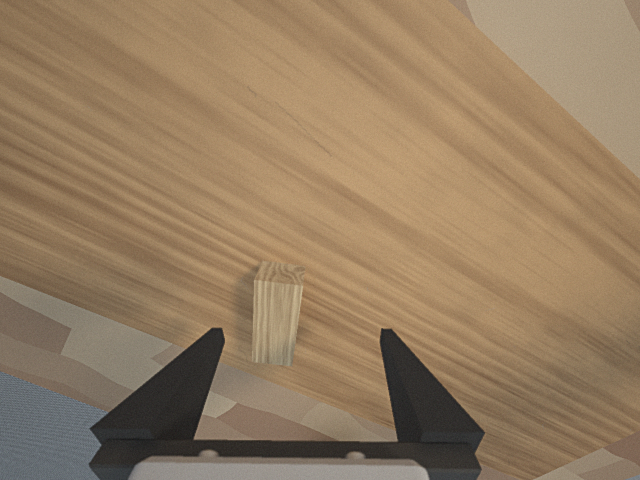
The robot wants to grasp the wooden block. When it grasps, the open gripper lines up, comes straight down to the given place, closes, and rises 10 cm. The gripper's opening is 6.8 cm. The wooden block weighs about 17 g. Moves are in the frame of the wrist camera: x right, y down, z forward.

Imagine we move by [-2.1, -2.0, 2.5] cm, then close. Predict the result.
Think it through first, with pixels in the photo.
Open fingertips: [202, 278] and [329, 278]
Their height above the table: 1.1 cm
Way in: clear.
The fingers overlap it by 0.8 cm from their tips.
Width at the pads: 2.4 cm
Once gripped, the pads press on it head-on.
Weight: about 17 g
Center of mass: [277, 315], 2.8 cm horizontally from the middle of where it's gripped
The pads can hold that.
Answer: It's held firmly, and lifts cleanly.

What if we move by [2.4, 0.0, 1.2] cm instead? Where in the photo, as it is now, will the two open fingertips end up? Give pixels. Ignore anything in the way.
[282, 324] and [424, 325]

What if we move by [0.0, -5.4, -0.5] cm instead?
[218, 208] and [383, 207]

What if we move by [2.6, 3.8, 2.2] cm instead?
[288, 391] and [419, 392]

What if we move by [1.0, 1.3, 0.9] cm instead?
[251, 353] and [396, 354]

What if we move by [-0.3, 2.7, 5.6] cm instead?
[251, 342] and [354, 342]

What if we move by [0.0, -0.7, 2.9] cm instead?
[244, 301] and [367, 302]
